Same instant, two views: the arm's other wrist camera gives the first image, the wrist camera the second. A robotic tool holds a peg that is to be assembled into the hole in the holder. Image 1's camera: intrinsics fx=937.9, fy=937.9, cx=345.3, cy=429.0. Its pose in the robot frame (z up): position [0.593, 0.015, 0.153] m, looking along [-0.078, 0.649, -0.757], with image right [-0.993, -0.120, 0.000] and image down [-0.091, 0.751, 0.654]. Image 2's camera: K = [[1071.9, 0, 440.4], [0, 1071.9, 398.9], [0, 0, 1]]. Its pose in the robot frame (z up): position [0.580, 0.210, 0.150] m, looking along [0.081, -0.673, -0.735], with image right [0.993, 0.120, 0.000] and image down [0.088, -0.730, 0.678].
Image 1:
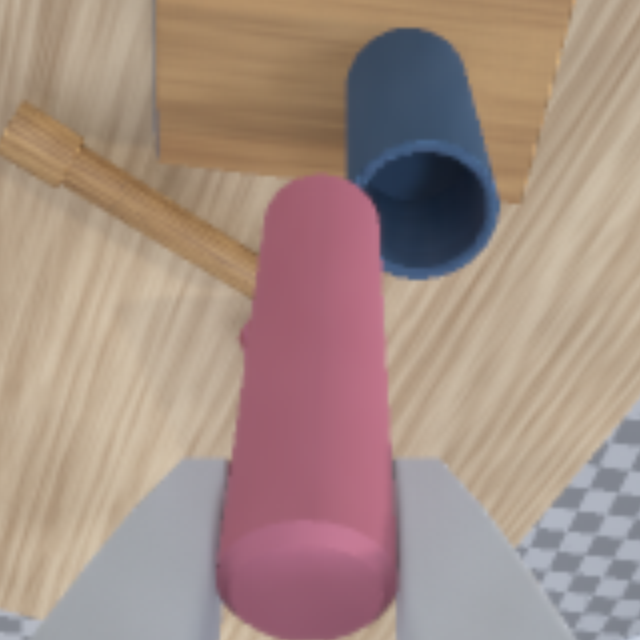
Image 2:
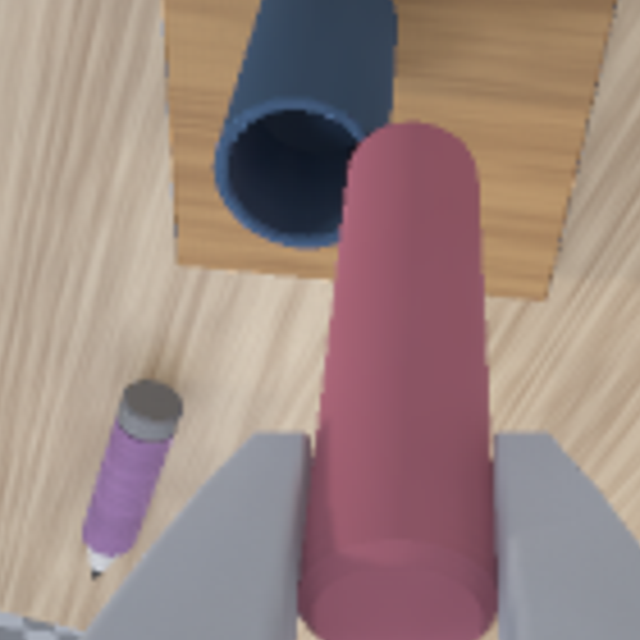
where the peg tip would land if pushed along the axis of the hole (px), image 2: [413, 171]
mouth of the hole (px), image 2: [300, 178]
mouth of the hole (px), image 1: [422, 214]
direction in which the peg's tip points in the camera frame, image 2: [0.00, -0.68, 0.74]
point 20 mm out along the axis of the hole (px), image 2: [288, 241]
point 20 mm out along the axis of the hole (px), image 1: [428, 265]
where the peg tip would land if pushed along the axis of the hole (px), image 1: [321, 220]
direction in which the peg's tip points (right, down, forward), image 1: [0.00, -0.65, 0.76]

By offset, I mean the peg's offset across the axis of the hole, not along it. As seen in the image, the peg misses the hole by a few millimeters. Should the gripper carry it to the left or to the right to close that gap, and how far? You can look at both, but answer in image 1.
To the right, 20.6 mm
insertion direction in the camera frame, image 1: [0.00, -0.65, 0.76]
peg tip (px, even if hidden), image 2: [413, 175]
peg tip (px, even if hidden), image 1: [321, 223]
